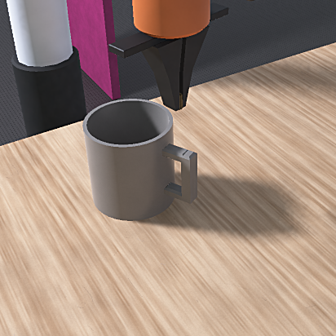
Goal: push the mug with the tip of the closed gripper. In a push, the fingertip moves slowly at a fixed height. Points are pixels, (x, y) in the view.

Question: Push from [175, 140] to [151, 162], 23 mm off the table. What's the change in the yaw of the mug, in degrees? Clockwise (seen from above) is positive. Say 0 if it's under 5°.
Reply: 0
